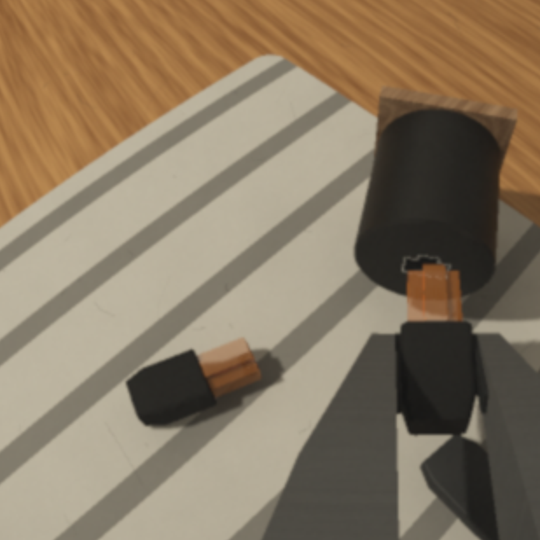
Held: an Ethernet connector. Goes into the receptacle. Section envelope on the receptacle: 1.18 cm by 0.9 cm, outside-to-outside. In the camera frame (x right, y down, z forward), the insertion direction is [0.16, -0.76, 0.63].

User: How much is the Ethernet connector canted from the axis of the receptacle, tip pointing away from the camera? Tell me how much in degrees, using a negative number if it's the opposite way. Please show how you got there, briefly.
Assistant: If it were straight, the Ethernet connector would be seen about 58° from end-on
It's seen about 55° from end-on
Its rear end leans 58 - 55 = 3° nearer to the camera, so its tip points further from the camera
Answer: 3
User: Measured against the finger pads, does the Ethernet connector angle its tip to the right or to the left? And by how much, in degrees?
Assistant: 0°
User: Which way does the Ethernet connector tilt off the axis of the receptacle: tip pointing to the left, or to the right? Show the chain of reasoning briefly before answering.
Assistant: Tip at (432,278)
30 mm back along its center line: (437,395)
If it were straight, that would be at (415,397)
The difference has a component of 21.1 px to the right
At about 4.8 px/mm, that's 21.1 / 4.8 = 4.4 mm
Its rear end leans asin(4.4 / 30) = 8° that way, so its tip points to the left
Answer: left
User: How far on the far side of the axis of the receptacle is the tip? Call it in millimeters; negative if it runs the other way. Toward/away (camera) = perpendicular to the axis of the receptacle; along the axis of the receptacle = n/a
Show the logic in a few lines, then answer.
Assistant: Tip at (432,278), receptacle at (425,268)
Gap along the axis ≈ 13.1 mm
Pushed straight in, it lands at (438,233)
Its miss has a component of 35.9 px nearer to the camera
Scale that way ≈ 2.19 px/mm
Offset = 35.9 / 2.19 = 16.4 mm
Answer: -16.4
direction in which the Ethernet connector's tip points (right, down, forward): [0.01, -0.73, 0.68]
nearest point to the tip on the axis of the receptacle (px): (419,310)
